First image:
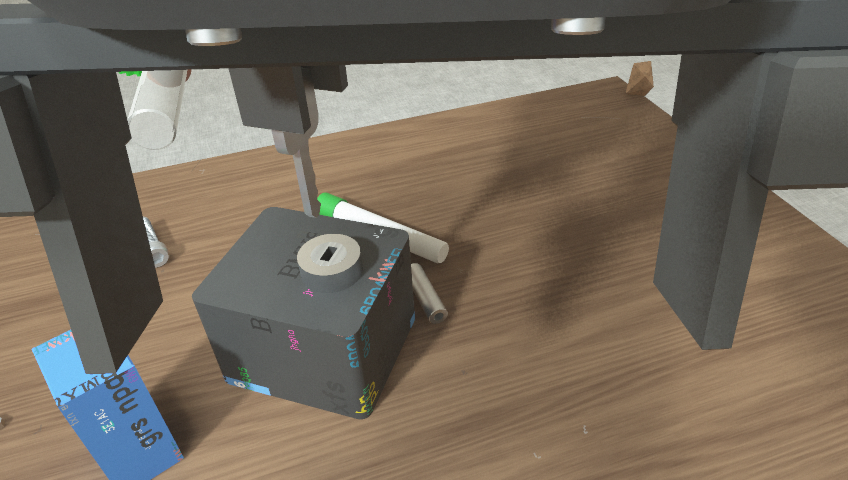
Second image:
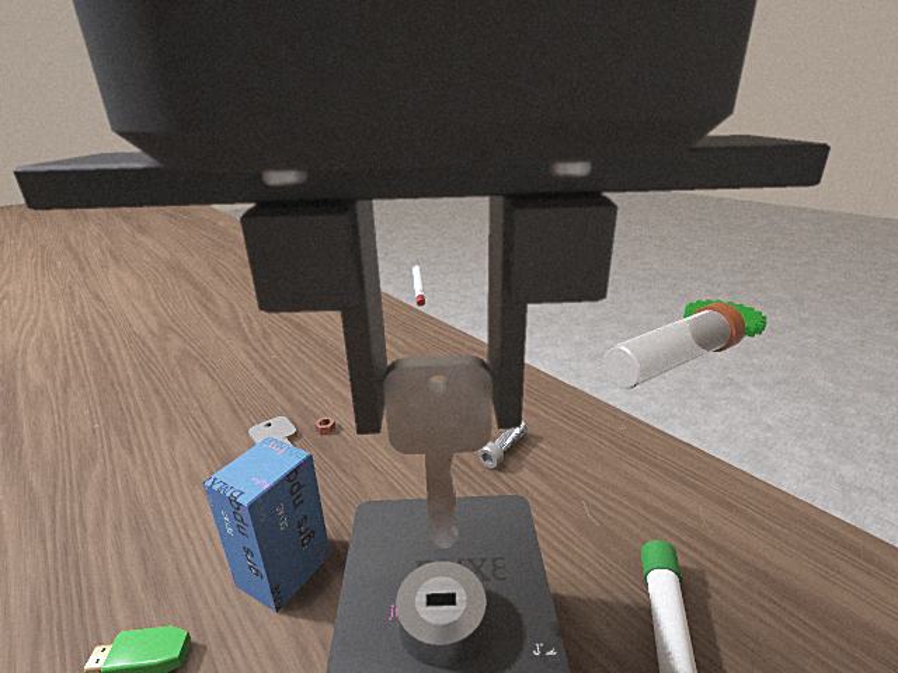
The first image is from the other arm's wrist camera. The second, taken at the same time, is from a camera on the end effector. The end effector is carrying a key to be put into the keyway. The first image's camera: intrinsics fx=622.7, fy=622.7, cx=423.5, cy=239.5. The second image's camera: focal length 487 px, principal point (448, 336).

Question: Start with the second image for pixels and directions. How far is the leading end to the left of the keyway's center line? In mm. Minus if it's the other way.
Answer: -1

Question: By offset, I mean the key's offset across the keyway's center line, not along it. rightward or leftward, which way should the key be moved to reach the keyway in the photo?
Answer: leftward

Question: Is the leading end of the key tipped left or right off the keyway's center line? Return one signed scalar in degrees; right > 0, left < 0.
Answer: 0

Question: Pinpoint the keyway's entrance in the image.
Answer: (440, 599)

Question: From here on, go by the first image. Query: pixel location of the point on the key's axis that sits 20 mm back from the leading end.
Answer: (304, 166)

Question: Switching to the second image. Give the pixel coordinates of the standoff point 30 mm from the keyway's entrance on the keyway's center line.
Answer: (436, 510)

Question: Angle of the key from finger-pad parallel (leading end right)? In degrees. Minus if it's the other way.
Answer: 0

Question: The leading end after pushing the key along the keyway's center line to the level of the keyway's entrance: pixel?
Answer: (446, 586)

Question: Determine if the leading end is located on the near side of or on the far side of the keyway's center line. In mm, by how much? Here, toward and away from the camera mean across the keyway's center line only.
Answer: Far side, 4 mm

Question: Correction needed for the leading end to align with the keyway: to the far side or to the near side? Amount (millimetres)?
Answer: Near side, 4 mm

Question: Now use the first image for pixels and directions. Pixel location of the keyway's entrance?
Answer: (328, 253)

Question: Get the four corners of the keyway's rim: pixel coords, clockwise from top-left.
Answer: (328, 246), (337, 247), (328, 261), (319, 259)

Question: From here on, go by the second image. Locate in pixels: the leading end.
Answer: (444, 543)

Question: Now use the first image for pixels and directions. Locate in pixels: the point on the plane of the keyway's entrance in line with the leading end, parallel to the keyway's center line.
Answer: (321, 249)

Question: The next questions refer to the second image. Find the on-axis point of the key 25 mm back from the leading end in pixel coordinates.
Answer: (441, 462)

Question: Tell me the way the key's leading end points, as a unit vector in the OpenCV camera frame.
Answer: [0.02, 0.90, 0.44]

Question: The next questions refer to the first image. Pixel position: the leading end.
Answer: (314, 215)

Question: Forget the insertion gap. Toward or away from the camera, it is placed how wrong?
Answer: Too far away from the camera
